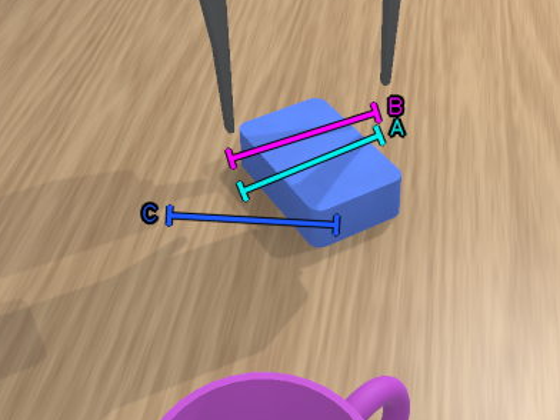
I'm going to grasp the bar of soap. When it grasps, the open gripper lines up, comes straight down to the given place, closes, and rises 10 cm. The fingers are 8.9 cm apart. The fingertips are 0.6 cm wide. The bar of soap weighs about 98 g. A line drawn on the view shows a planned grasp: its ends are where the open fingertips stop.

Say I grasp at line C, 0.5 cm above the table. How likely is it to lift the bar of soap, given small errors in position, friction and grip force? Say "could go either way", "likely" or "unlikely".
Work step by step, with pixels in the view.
Open fingertips: (169, 215) and (336, 224)
Way in: a finger hits the bar of soap at (341, 199).
Answer: unlikely
